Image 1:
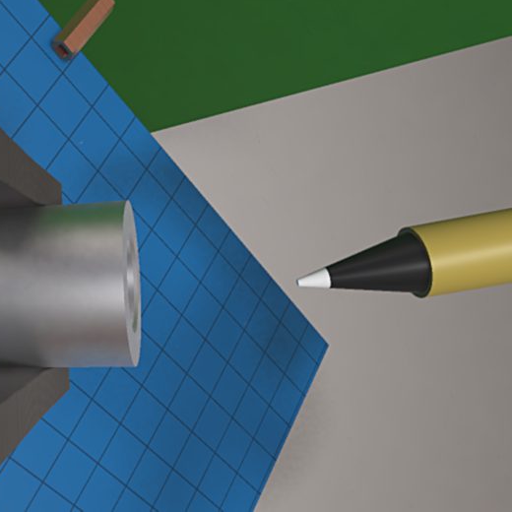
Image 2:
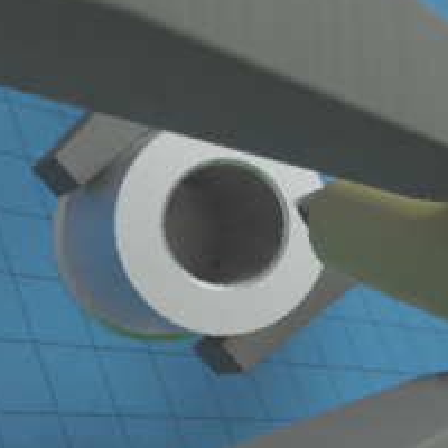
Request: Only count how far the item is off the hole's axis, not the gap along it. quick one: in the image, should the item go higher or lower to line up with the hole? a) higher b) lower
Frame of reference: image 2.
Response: b
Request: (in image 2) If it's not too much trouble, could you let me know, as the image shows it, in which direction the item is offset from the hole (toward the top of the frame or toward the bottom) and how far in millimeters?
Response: Toward the top of the frame, 1.1 mm
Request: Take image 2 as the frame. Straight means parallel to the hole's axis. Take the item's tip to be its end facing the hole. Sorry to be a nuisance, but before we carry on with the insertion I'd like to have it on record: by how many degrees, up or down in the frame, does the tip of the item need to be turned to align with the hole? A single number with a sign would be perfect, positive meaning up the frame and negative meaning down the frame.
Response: -10.7°
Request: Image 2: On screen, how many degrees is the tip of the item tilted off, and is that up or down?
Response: 10.7°, up
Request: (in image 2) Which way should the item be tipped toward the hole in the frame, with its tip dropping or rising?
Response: dropping
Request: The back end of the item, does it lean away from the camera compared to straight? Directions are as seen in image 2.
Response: No
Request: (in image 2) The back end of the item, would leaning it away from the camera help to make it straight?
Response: Yes
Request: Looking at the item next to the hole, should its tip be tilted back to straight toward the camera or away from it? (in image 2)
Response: Its tip should be tilted back toward the camera.
